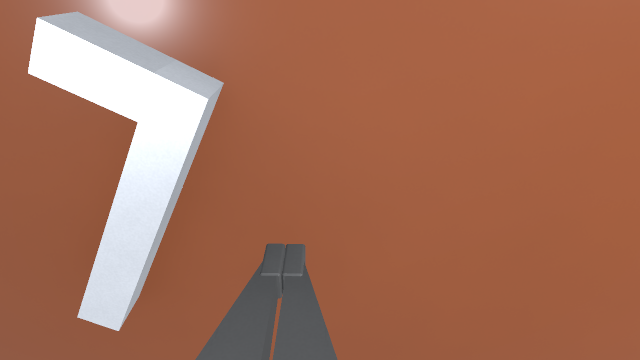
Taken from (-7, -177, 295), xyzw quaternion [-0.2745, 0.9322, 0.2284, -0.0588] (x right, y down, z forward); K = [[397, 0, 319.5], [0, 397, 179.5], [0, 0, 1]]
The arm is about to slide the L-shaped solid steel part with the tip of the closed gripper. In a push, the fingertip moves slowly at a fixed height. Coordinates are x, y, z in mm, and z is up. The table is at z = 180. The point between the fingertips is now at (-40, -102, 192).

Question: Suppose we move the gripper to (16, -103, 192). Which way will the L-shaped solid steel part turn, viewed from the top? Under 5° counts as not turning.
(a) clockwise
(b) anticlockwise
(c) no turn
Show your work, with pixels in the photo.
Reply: The push goes from (286, 255) to (120, 168).
In the photo, it goes mostly left.
The center of mass is at (137, 181). Projected to the push's height, it's at (131, 187).
The push's line passes above the center of mass.
Pushing left, above the center of mass, turns it counterclockwise.
Answer: b

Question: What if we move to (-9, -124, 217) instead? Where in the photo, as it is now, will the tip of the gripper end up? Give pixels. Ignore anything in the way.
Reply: (209, 202)
